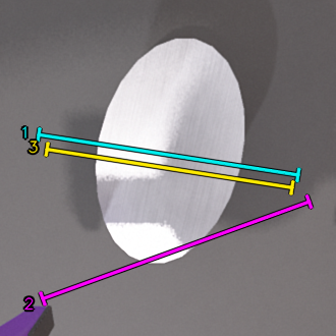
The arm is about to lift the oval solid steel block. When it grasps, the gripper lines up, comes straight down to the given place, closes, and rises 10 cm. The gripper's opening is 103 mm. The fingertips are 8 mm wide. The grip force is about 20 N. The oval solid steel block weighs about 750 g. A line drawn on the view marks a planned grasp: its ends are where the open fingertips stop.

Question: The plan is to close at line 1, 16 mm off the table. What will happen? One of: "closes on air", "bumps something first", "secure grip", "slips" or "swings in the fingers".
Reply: secure grip
